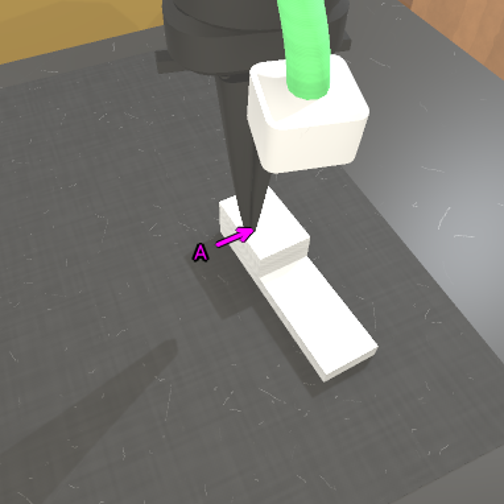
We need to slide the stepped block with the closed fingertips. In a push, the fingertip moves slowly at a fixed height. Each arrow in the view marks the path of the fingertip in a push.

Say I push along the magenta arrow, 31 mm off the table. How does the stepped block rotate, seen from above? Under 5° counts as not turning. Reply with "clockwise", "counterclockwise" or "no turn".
clockwise
